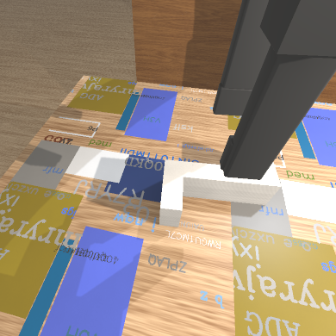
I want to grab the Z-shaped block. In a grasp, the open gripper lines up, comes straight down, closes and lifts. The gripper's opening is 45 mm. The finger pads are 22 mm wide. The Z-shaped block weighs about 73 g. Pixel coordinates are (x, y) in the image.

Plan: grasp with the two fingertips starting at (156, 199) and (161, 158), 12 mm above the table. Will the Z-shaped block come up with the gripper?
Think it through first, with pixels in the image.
Way in: a finger hits the Z-shaped block at (171, 189).
Answer: No.
